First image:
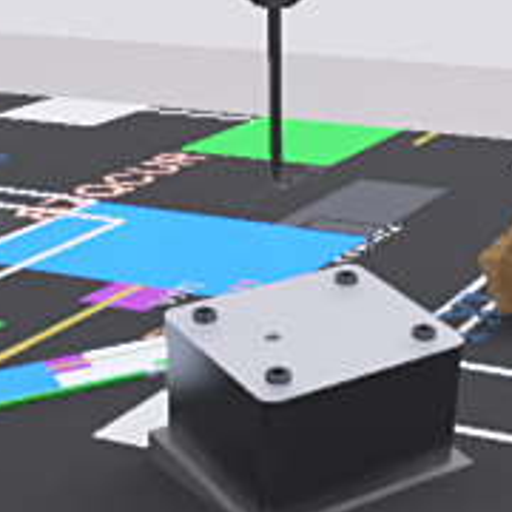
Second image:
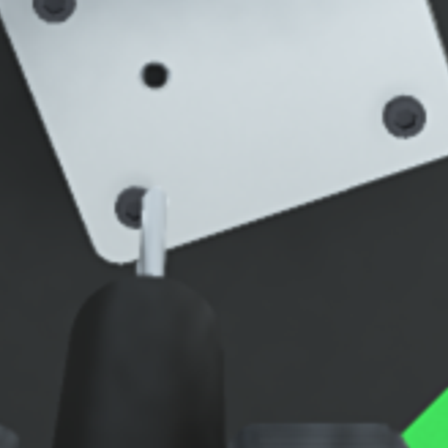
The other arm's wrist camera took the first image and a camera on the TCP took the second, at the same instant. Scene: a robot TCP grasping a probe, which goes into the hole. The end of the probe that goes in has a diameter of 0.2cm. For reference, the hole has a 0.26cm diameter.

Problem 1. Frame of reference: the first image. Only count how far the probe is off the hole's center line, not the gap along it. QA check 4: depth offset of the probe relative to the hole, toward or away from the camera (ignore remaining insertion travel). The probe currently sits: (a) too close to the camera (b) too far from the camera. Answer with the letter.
a
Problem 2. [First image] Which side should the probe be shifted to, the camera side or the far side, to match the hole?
The far side, 1 mm.
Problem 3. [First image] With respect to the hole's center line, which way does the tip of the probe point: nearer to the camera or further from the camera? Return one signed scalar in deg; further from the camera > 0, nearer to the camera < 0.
0.4
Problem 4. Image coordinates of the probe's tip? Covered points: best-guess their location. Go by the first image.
(276, 182)
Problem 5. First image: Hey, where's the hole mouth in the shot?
(272, 336)
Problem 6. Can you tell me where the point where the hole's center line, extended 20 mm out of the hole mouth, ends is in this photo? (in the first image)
(274, 223)
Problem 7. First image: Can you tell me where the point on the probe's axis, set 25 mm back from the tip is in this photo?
(274, 18)
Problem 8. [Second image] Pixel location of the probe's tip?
(156, 187)
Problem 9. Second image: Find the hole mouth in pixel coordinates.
(155, 77)
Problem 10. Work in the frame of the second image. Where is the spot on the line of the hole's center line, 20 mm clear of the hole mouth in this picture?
(156, 146)
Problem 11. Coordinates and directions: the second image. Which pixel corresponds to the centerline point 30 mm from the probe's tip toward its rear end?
(145, 349)
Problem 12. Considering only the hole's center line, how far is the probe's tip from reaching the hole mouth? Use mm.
27 mm
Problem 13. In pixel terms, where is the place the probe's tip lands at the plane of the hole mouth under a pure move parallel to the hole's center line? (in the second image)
(155, 86)
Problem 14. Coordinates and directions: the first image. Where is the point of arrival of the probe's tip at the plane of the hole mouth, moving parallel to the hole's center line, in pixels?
(273, 338)
